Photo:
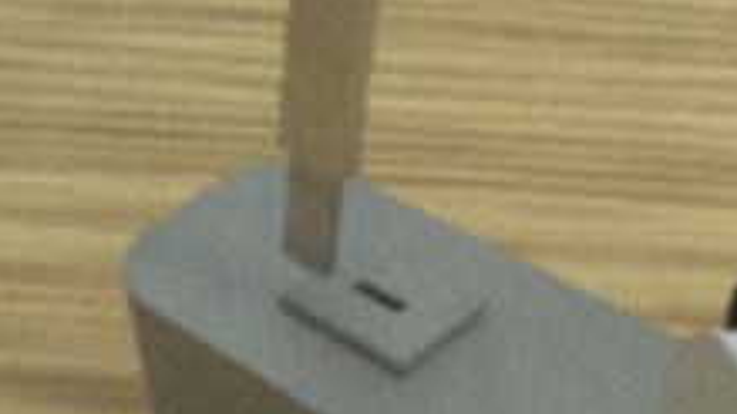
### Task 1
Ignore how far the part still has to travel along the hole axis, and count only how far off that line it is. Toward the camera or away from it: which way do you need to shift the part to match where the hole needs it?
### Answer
Toward

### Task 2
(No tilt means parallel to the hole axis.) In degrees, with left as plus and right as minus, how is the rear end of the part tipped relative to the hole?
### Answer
-10°

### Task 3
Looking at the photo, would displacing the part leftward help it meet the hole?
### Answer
No

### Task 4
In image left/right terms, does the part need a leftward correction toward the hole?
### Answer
No
